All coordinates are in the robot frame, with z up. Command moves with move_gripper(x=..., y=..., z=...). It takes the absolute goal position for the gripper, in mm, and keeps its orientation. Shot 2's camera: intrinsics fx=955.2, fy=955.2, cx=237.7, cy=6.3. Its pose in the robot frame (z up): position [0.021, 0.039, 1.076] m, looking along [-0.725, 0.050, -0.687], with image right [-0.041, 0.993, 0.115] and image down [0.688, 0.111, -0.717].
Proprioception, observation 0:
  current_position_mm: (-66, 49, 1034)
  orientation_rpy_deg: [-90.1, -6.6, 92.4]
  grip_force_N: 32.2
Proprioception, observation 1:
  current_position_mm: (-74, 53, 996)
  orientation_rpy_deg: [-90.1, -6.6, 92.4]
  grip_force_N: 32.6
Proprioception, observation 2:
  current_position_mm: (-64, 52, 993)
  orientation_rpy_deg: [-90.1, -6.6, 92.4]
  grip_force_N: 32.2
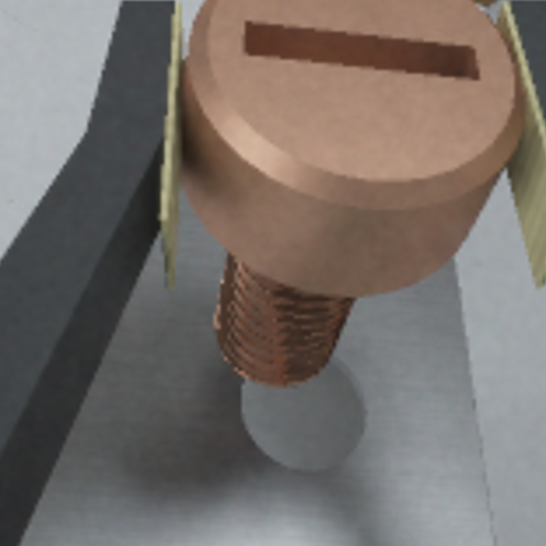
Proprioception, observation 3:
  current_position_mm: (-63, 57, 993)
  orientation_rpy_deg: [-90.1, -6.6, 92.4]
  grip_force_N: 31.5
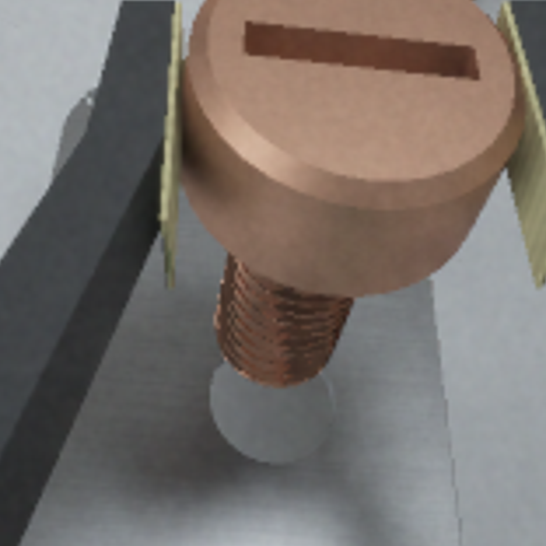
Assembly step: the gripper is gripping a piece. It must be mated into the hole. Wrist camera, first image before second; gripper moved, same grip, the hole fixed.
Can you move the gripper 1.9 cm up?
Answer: move_gripper(x=-63, y=57, z=1012)
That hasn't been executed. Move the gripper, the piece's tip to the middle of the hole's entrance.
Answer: move_gripper(x=-57, y=58, z=981)
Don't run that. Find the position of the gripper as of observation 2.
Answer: (-64, 52, 993)
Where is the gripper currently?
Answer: (-63, 57, 993)
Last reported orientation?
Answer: [-90.1, -6.6, 92.4]
